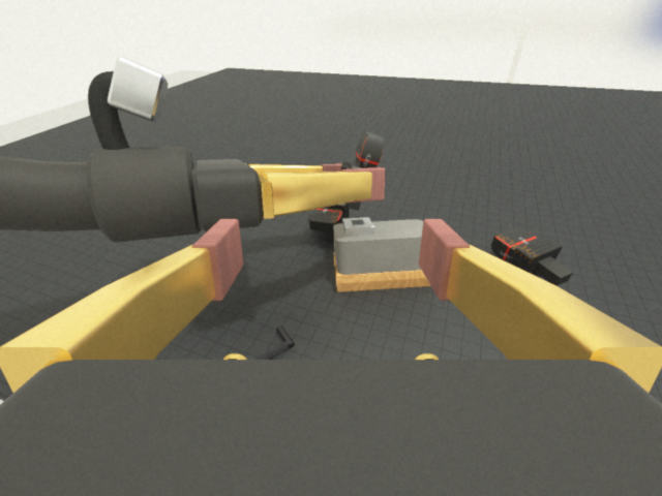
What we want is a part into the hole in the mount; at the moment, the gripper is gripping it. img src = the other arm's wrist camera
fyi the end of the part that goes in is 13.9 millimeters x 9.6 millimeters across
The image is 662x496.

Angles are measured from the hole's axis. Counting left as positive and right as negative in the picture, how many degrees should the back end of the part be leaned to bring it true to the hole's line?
18°

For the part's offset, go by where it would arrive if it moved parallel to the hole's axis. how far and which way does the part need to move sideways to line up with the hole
4.6 mm right

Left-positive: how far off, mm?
4.6 mm

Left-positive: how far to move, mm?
-4.6 mm
